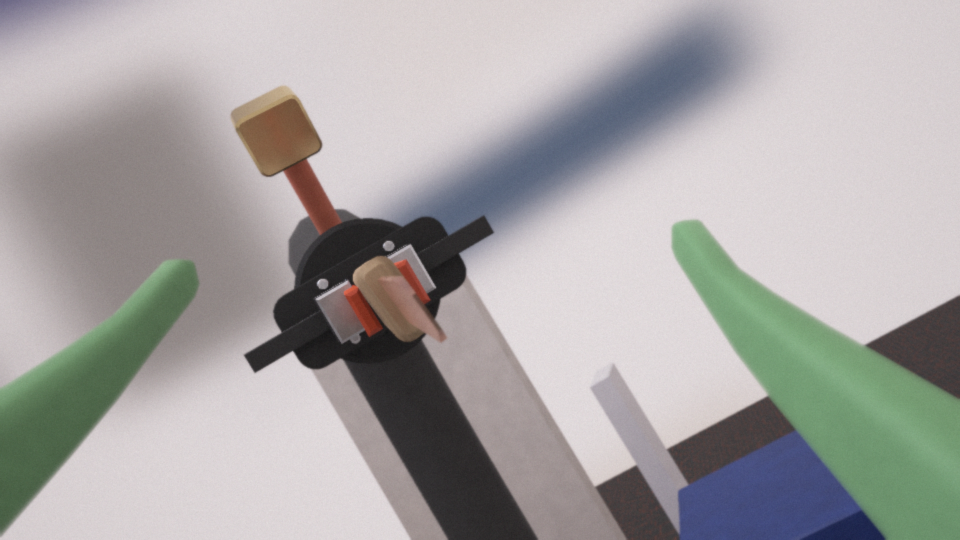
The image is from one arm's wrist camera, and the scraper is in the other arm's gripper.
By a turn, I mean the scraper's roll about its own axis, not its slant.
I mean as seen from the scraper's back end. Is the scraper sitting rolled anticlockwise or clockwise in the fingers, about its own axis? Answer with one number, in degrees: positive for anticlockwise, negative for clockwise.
-6
